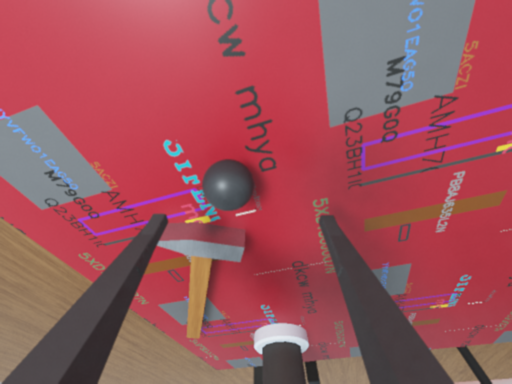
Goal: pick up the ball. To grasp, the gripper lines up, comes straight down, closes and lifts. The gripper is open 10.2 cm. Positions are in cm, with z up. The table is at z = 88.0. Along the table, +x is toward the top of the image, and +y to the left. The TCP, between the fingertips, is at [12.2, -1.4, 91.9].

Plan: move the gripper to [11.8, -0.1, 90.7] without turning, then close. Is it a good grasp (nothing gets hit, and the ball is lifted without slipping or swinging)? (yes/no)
no

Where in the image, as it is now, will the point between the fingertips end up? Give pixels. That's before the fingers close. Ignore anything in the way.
[228, 210]
